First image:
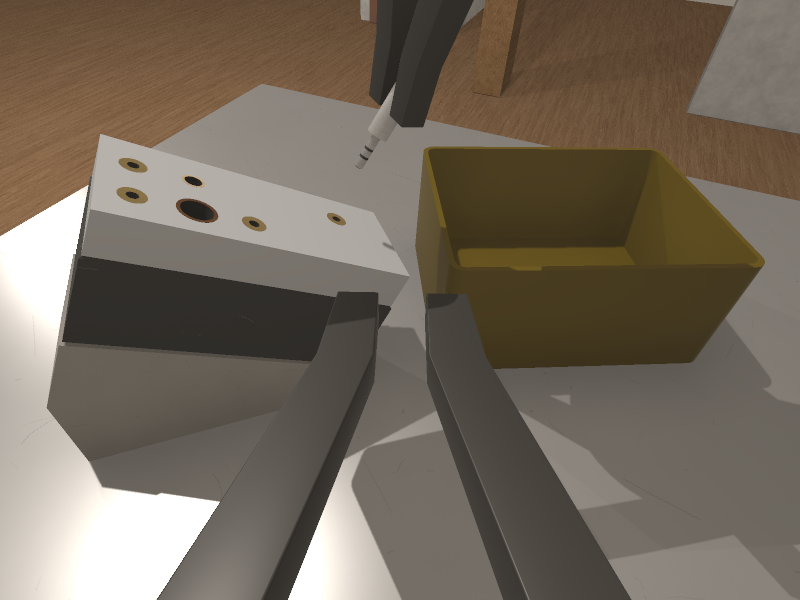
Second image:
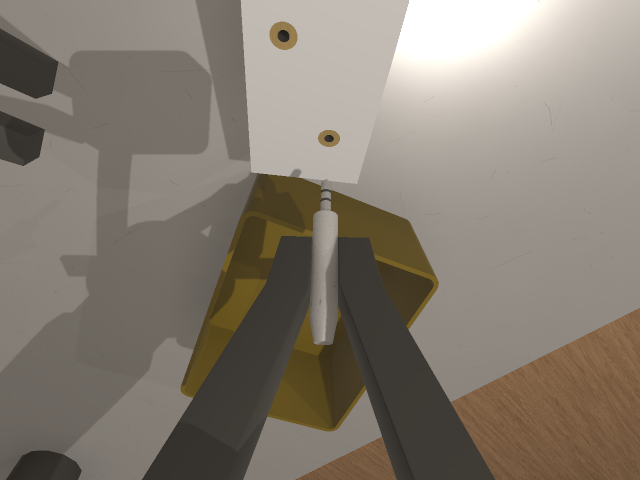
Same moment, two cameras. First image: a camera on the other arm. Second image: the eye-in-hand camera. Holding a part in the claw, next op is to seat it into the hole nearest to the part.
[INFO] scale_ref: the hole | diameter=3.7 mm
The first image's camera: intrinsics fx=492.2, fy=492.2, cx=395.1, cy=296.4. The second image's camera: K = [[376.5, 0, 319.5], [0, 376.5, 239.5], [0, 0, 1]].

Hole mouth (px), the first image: [336, 219]
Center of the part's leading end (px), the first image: [357, 167]
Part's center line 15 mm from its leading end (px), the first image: [378, 132]
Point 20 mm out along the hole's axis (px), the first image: [357, 177]
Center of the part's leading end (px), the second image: [326, 181]
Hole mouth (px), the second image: [329, 138]
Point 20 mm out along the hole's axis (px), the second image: [327, 177]
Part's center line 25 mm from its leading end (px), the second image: [325, 246]
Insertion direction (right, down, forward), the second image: [0.04, -0.83, 0.55]
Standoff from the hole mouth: 24 mm
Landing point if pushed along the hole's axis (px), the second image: [328, 134]
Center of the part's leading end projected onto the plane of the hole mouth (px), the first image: [332, 218]

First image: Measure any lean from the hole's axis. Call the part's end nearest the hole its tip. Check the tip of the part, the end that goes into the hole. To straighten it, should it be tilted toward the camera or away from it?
Away from it

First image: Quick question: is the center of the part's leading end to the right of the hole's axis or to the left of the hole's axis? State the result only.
Left

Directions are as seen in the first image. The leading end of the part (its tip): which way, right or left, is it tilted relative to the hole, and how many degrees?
Left, 4.6°

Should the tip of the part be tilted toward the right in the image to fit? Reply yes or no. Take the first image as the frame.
yes

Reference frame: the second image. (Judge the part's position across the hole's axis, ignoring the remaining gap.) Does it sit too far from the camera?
No.

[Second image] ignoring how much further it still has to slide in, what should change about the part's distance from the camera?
make it farther
